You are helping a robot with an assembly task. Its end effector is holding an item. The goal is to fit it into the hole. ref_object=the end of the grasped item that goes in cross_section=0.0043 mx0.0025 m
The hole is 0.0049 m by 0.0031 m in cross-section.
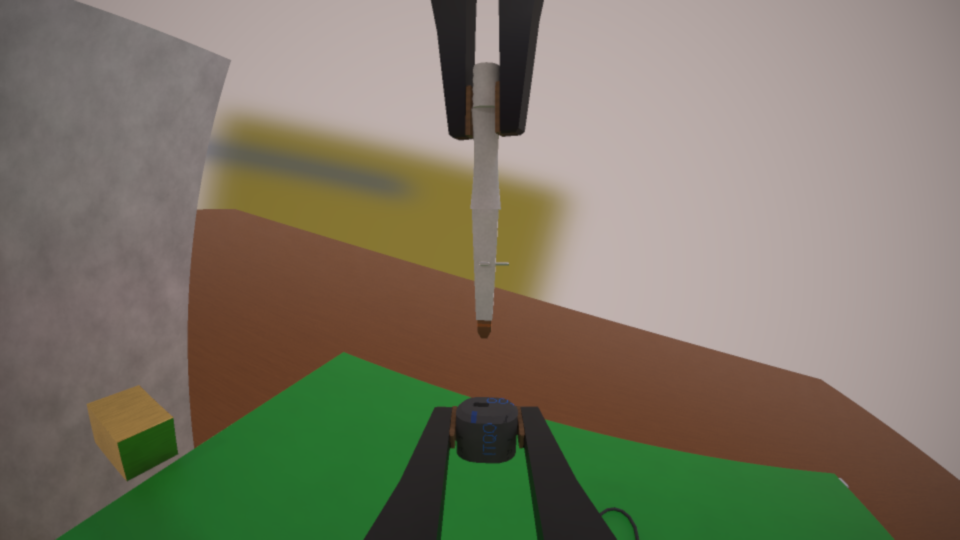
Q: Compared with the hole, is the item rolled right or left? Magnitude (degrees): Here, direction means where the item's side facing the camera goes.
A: Unclear from this view: probably between 20° left and 14° right. I'd look again from closer, or from another side.
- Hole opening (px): (480, 404)
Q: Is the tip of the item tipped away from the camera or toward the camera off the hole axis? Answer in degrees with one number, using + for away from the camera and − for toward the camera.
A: 0
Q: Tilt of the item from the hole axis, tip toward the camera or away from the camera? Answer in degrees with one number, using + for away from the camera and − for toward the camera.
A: 0
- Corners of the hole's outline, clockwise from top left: (473, 402), (488, 402), (488, 406), (472, 406)
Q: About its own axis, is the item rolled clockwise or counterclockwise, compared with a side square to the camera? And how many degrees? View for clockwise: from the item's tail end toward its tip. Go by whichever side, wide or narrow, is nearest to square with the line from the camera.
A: Unclear from this view: somewhere between 28° clockwise and 6° counterclockwise. I'd look again from closer, or from another side.
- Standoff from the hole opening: 20.5 mm
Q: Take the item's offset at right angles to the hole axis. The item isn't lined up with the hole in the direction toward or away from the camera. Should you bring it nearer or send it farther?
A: Nearer
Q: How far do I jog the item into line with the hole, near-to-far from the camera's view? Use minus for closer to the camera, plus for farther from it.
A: -5.7 mm
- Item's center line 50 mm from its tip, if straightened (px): (485, 175)
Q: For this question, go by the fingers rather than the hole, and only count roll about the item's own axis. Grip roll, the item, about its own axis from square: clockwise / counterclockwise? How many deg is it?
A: Unclear from this view: probably between 7° counterclockwise and 41° counterclockwise. I'd look again from closer, or from another side.
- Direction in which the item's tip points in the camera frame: [-0.01, 0.99, 0.11]
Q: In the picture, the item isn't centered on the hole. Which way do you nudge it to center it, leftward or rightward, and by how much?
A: Leftward, 0.8 mm
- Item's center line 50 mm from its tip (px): (485, 175)
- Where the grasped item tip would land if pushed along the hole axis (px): (483, 397)
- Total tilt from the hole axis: 0°
